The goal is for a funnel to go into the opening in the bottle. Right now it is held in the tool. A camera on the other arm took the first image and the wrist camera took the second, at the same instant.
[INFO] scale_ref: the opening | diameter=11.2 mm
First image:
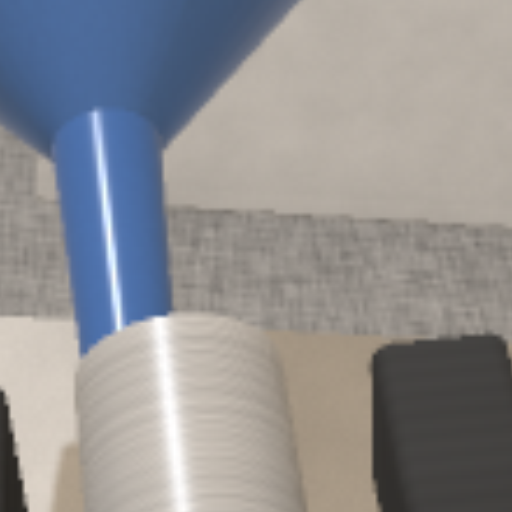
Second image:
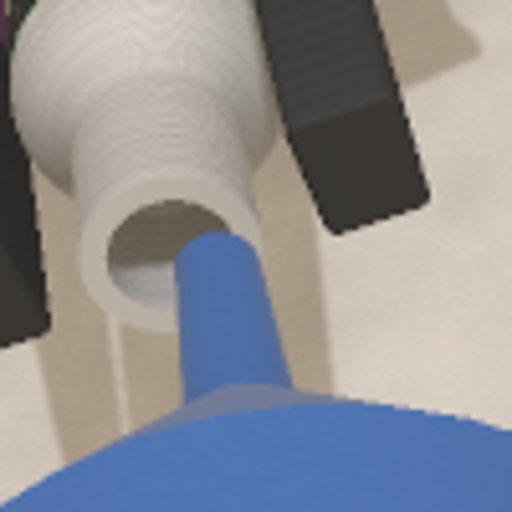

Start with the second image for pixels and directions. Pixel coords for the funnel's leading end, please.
[217, 268]
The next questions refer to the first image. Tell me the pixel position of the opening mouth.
[178, 377]
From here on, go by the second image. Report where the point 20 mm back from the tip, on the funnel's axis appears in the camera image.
[240, 411]
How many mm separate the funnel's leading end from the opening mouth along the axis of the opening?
3 mm
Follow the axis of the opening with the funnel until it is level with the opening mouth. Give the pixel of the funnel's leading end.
[215, 252]
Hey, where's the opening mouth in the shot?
[171, 256]
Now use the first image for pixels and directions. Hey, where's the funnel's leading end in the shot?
[129, 364]
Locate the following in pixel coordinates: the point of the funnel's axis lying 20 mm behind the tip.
[108, 168]
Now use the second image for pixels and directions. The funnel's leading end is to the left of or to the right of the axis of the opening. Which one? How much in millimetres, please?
Right, 4 mm
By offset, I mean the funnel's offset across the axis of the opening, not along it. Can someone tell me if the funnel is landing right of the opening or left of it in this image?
It's landing right of it.
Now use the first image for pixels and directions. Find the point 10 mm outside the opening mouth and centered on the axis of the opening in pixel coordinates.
[165, 273]
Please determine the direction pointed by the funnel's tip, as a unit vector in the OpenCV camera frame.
[0.10, 0.80, -0.59]
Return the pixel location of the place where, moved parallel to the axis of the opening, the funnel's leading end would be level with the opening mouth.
[132, 391]
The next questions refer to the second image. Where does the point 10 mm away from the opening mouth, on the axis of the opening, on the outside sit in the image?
[180, 323]
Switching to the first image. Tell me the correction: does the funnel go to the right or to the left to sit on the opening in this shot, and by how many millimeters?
To the right, 4 millimeters
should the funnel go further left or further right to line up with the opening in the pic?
further right
